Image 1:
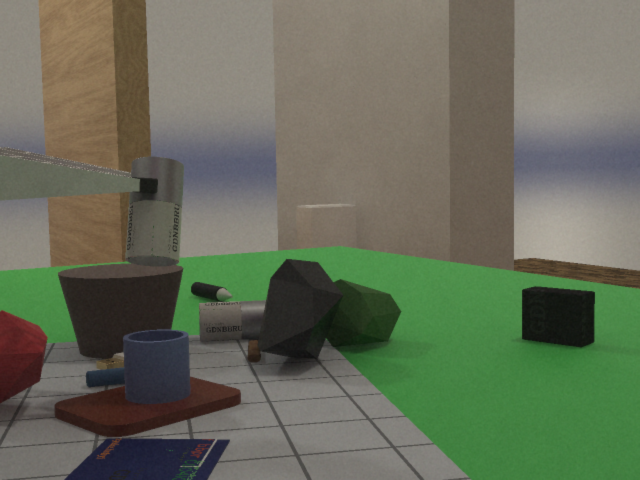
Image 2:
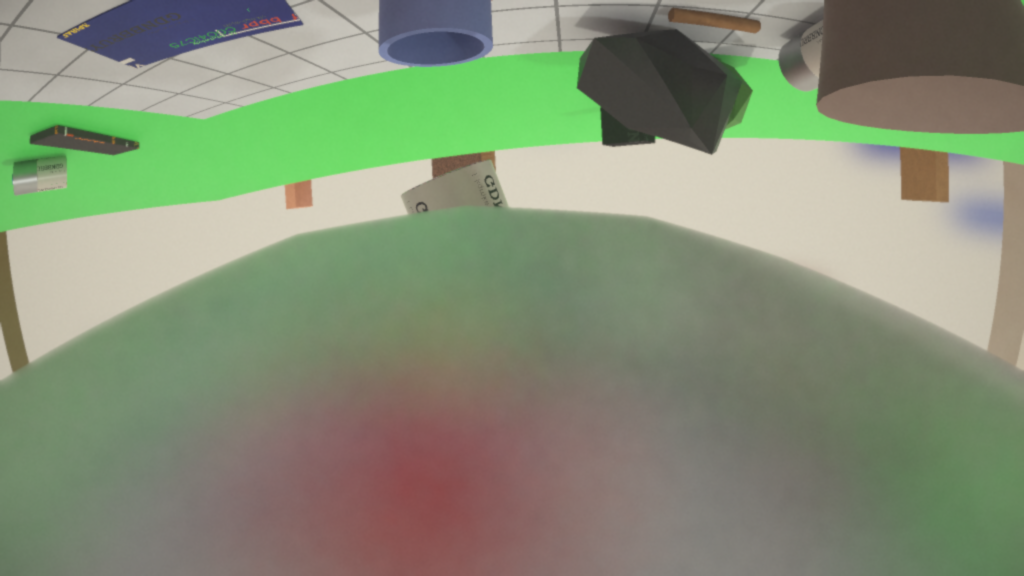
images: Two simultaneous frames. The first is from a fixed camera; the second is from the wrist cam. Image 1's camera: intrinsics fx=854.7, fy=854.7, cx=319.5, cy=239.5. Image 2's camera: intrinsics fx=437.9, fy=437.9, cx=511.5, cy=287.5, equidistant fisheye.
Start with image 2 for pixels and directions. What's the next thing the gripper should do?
Tilt the held component's back end 18° left, pivoting on its leading end. Shift the held component 1.3 mm left and 0.9 mm away from the camera. Then slide it straight in.
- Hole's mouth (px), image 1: [156, 335]
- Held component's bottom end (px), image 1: [152, 261]
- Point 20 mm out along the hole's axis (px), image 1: [154, 295]
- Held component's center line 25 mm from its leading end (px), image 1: [155, 212]
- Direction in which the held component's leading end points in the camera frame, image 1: [-0.01, 0.97, -0.23]
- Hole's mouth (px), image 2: [435, 49]
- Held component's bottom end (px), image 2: [445, 176]
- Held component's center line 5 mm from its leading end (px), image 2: [451, 193]
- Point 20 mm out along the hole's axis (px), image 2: [437, 117]
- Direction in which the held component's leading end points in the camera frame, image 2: [-0.35, -0.91, -0.23]
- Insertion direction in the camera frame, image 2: [-0.05, -0.98, -0.20]
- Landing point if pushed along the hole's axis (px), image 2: [440, 48]
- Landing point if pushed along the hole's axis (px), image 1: [155, 335]
